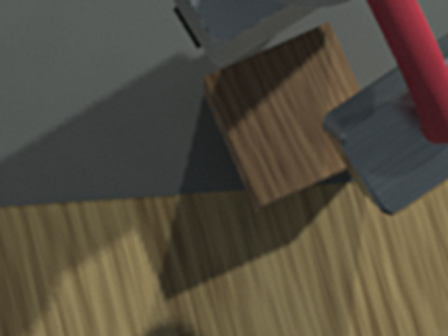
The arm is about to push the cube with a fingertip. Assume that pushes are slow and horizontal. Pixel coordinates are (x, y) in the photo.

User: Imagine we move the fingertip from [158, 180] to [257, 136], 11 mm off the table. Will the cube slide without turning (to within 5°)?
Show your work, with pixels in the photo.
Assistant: In the photo, it goes mostly right.
The center of mass is at [291, 119]. Projected to the push's height, it's at [288, 123].
The push's line passes through the center of mass.
Pushing right, through the center of mass, slides it with almost no turn.
Answer: Yes.
